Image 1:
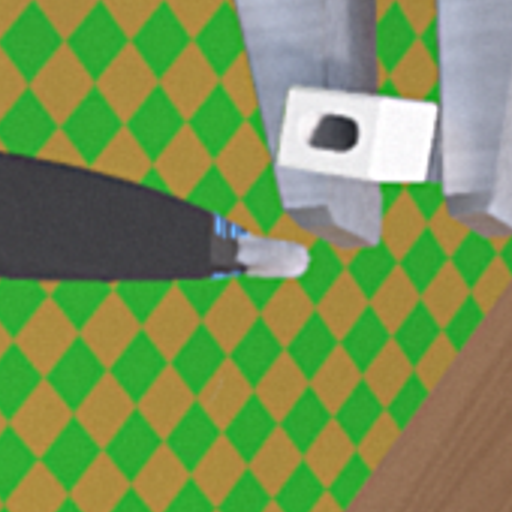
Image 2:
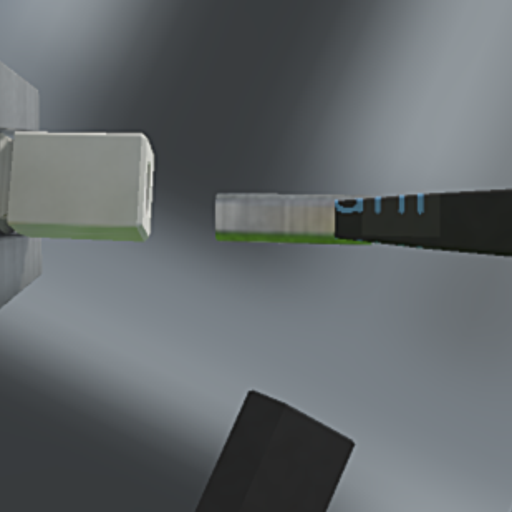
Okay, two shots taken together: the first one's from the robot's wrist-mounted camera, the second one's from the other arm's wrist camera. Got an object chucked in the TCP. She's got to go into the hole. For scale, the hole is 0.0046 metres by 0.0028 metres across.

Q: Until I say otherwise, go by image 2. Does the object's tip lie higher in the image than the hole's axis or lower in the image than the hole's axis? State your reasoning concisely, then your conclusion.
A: Tip at (216, 217), hole at (148, 188)
Gap along the axis ≈ 5.1 mm
Pushed straight in, it lands at (159, 215)
Its miss has a component of 26.1 px down in the image
Scale that way ≈ 11.51 px/mm
Offset = 26.1 / 11.51 = 2.3 mm
Answer: Lower
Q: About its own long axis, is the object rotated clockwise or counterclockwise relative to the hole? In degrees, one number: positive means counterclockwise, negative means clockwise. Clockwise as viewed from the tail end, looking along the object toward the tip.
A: +12
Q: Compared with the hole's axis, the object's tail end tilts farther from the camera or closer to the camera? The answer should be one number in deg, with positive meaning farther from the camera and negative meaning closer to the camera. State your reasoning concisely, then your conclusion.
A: Tip at (216, 217)
20 mm back along its center line: (459, 222)
If it were straight, that would be at (457, 225)
The difference has a component of 2.7 px closer to the camera
At about 1.75 px/mm, that's 2.7 / 1.75 = 1.5 mm
Its tail end leans asin(1.5 / 20) = 4° that way, so its tip points farther from the camera
Answer: -4
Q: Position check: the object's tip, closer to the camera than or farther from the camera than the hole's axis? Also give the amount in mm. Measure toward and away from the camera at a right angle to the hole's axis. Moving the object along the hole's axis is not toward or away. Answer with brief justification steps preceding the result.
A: Image 2: tip at (216, 217), hole at (148, 188)
Image 1: tip at (280, 260), hole at (329, 131)
Let g be the gap along the axis, d the offset away from image 2's camera, and s the offset downward in image 2
s ≈ 2.3 mm
In image 2 it looks 6.1 mm out along the axis: 0.99 g + 0.11 d = 6.1
In image 1 it looks 9.6 mm across the axis (down is positive): 0.99 d + 0.16 s = 9.6
Solving: g = 5.1 mm, d = 9.3 mm
Answer: 9.3 mm farther
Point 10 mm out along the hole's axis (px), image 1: (277, 127)
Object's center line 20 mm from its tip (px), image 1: (166, 242)
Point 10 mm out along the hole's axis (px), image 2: (272, 192)
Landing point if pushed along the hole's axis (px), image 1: (307, 258)
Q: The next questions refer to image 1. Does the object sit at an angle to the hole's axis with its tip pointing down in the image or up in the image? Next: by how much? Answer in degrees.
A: 5 deg down
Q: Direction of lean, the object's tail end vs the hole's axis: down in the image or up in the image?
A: Up
